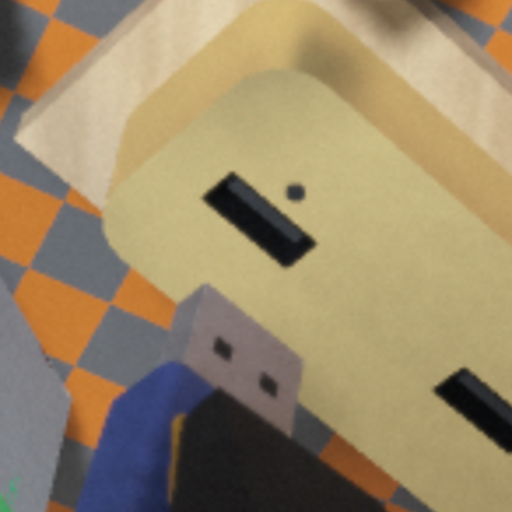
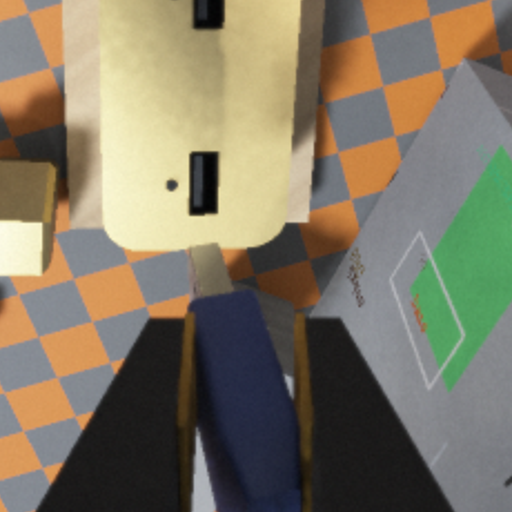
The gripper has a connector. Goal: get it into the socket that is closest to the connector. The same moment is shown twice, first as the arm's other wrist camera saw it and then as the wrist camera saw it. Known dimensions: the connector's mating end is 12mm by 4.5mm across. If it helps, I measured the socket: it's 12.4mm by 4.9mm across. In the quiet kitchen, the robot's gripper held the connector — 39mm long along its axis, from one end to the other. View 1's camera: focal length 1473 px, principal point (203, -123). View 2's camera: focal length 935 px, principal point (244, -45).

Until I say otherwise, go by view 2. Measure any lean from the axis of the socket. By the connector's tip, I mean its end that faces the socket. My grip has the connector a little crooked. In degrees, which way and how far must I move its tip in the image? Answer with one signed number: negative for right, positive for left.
-8°
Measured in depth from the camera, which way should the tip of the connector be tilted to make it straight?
Away from the camera
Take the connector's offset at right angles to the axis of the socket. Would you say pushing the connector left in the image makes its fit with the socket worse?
Yes
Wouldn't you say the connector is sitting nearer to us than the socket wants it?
No
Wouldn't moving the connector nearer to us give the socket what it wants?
Yes
